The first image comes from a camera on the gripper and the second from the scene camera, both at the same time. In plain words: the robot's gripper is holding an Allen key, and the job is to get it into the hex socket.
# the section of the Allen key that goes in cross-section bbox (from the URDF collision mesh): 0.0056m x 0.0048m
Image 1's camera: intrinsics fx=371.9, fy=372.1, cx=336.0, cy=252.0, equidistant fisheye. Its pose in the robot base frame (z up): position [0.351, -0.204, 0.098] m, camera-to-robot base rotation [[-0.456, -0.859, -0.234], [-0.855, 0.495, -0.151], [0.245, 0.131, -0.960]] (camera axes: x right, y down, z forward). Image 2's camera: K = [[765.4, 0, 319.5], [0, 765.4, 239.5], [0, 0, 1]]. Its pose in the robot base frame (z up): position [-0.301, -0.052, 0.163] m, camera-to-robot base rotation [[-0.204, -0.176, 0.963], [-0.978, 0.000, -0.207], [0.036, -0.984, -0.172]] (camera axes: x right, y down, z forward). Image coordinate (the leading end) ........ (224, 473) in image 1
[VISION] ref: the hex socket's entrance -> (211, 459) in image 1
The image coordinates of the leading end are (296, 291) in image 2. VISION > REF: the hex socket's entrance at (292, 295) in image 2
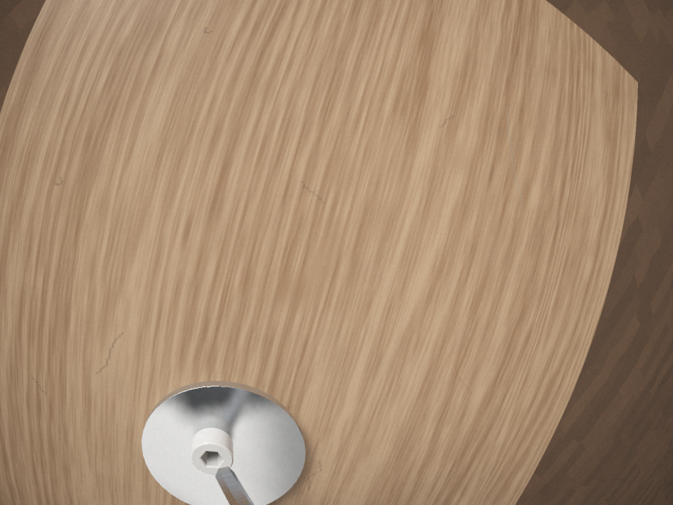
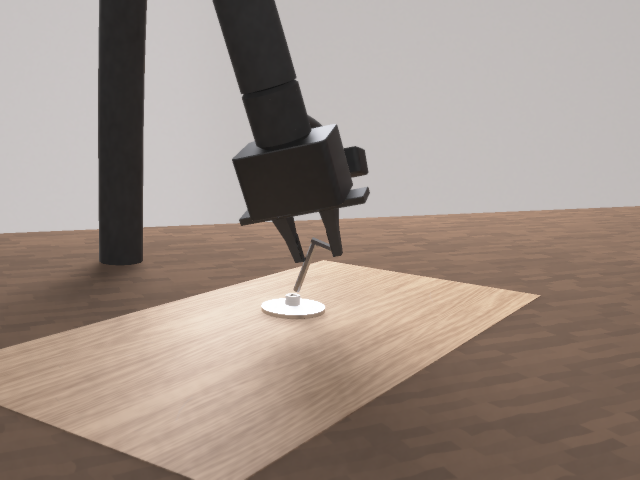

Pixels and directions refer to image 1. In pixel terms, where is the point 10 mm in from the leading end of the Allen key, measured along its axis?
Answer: (235, 494)
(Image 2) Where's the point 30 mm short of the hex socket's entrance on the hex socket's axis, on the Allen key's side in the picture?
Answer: (294, 258)
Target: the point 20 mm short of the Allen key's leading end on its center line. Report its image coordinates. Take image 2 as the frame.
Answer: (304, 268)
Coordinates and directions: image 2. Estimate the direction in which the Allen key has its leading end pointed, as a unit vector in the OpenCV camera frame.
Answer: [-0.35, 0.92, 0.19]
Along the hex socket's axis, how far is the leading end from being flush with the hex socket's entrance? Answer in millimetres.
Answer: 4.0 mm
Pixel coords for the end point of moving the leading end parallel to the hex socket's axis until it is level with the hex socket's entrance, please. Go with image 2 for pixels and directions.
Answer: (295, 296)
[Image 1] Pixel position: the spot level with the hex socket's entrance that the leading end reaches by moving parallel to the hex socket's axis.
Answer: (224, 464)
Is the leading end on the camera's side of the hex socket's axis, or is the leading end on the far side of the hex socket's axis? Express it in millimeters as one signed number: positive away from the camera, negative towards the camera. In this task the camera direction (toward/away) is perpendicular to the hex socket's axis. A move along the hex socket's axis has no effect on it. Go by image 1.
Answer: 1.6
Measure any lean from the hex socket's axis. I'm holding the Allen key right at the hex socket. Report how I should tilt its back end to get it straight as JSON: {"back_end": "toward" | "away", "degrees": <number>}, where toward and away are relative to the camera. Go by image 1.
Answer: {"back_end": "away", "degrees": 7}
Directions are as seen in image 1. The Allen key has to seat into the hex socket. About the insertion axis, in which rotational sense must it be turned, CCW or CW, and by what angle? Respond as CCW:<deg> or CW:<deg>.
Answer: CW:10
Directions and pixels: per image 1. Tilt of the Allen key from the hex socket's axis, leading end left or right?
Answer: left
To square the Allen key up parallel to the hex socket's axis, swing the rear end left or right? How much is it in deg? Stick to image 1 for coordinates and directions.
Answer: 17° left
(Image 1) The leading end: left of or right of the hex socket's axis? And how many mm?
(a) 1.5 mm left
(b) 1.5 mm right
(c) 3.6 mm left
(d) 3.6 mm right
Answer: d
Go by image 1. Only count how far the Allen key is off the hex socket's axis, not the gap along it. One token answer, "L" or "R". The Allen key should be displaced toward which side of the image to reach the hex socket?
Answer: L
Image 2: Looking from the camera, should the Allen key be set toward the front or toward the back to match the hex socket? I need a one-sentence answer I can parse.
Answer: It should be set toward the back.
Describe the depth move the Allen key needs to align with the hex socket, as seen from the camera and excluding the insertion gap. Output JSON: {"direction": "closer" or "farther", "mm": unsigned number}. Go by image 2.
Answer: {"direction": "farther", "mm": 3.0}
